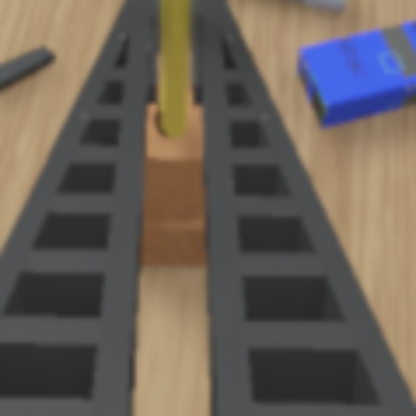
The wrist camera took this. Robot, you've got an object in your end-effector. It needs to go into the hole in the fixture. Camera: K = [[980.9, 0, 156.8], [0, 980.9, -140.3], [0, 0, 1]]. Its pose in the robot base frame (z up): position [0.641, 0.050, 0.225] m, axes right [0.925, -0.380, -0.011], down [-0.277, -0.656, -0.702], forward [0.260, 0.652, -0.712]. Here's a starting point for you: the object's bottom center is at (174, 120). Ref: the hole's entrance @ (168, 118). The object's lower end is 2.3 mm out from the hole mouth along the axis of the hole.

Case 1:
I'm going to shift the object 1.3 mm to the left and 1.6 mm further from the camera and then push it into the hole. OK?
Yes. It's already straight, so go ahead.
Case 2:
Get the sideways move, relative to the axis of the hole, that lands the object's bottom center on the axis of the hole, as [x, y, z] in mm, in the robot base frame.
[-0.6, 2.0, 0.0]
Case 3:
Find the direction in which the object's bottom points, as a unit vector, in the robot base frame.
[0.01, 0.03, -1.00]
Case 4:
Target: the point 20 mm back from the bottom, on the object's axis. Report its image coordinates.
(175, 68)
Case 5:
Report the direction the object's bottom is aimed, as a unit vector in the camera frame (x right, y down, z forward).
[0.01, 0.68, 0.74]
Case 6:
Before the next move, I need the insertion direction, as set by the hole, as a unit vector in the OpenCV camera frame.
[0.01, 0.70, 0.71]
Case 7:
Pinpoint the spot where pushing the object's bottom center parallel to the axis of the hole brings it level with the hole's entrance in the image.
(174, 126)
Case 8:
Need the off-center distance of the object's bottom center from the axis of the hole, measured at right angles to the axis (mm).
2.1
